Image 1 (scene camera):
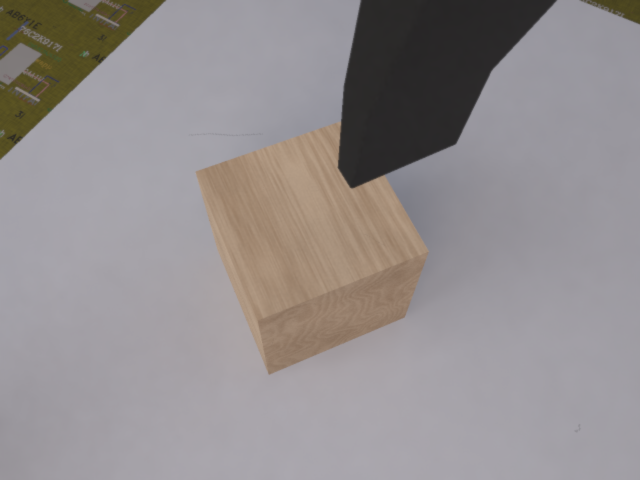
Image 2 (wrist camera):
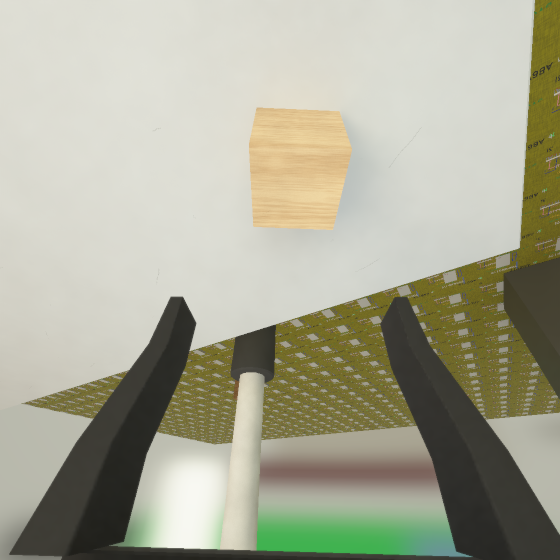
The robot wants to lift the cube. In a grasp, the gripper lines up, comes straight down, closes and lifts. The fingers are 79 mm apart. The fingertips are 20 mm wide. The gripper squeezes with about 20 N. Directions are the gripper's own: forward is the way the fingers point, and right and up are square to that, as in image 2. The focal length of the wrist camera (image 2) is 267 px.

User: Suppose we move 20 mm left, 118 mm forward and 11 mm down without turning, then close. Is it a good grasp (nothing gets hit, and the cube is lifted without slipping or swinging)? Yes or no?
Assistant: No
